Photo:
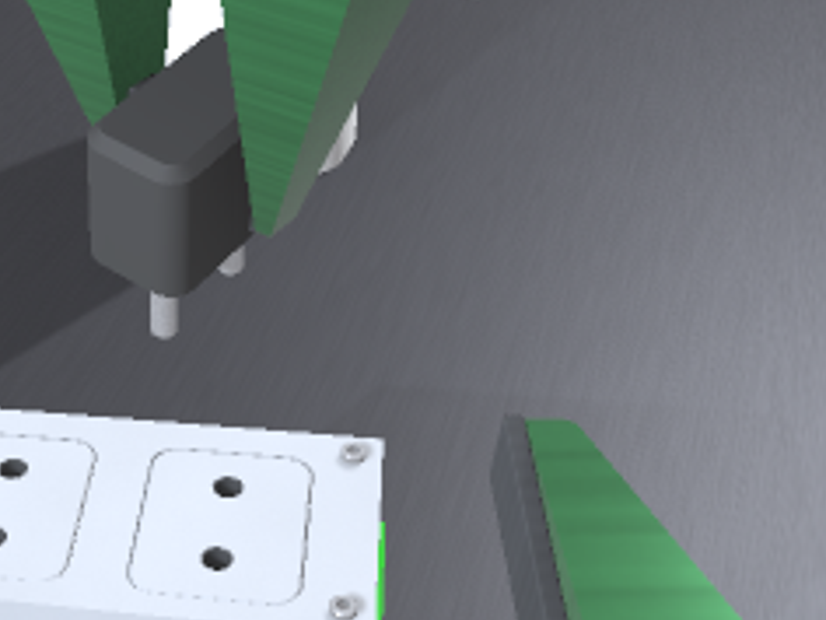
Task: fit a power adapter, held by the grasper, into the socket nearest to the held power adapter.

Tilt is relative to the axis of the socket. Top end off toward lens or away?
toward
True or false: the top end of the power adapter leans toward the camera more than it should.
True
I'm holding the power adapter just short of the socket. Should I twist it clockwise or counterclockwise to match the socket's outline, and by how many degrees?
Counterclockwise, 30 degrees.
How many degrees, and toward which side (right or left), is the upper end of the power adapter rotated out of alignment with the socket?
2° to the right
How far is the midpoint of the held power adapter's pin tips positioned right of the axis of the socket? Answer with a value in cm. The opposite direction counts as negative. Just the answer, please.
-0.4
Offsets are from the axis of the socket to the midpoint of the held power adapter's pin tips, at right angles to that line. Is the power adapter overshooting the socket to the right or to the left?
left
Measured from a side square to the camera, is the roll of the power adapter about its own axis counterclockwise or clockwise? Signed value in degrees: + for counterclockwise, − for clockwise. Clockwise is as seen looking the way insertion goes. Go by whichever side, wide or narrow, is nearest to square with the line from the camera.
-36
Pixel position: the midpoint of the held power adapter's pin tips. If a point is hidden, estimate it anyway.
(197, 298)
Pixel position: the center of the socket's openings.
(222, 521)
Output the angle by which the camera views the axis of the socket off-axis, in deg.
47
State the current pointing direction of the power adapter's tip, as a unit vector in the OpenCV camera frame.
[0.04, 0.78, 0.62]
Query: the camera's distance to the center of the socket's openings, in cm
32.5 cm
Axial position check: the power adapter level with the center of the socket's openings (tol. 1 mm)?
no
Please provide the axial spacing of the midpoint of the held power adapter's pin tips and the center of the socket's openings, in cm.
5.0
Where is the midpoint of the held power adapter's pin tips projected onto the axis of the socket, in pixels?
(218, 299)
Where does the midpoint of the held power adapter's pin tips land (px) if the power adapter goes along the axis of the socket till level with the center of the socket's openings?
(203, 521)
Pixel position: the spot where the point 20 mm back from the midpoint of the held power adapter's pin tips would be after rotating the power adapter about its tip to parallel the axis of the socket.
(195, 199)
